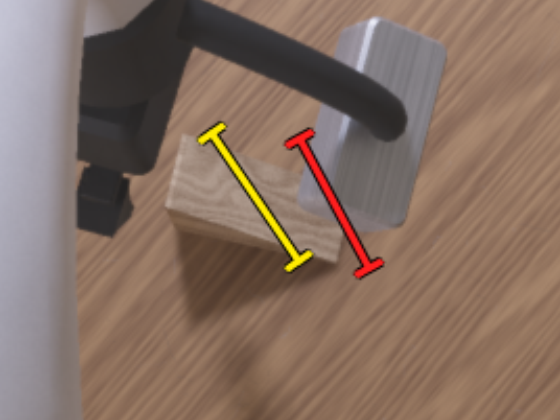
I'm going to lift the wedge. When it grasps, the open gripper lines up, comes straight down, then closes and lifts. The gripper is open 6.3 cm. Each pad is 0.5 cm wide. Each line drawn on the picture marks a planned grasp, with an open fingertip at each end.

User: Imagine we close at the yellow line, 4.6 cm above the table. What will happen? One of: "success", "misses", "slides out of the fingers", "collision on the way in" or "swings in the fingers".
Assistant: misses
